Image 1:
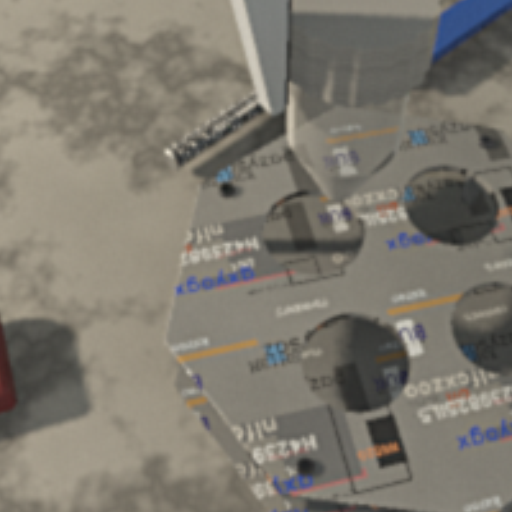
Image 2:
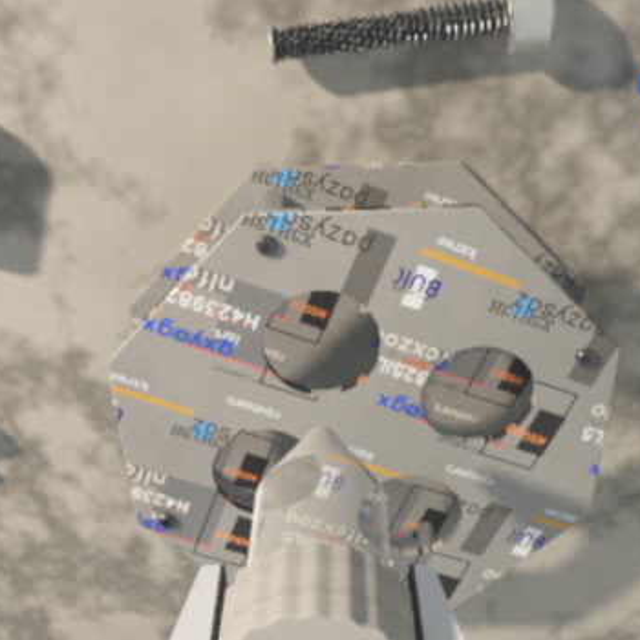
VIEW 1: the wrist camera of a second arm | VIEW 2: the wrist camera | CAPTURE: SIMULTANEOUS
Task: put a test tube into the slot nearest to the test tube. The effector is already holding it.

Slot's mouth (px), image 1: (313, 231)
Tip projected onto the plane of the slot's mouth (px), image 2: (322, 373)
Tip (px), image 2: (322, 438)
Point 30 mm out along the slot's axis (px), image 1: (318, 159)
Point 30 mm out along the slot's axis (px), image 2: (321, 420)
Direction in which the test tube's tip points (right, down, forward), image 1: [0.02, 0.39, 0.92]
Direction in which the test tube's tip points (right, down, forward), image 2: [0.02, -0.57, 0.82]
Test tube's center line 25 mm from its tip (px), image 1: (345, 122)
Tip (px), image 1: (337, 191)
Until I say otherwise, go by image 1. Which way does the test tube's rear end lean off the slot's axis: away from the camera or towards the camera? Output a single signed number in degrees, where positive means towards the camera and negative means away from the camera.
1.0
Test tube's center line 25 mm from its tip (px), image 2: (320, 519)
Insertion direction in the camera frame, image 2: [0.01, -0.56, 0.83]
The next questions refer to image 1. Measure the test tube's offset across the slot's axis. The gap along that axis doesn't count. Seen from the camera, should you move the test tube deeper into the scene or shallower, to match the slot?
Deeper
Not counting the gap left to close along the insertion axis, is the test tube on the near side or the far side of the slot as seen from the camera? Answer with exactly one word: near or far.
near
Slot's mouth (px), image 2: (321, 344)
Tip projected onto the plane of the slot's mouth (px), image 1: (331, 250)
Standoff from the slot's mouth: 25.5 mm
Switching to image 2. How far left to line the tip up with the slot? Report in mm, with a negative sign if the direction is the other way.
0.3
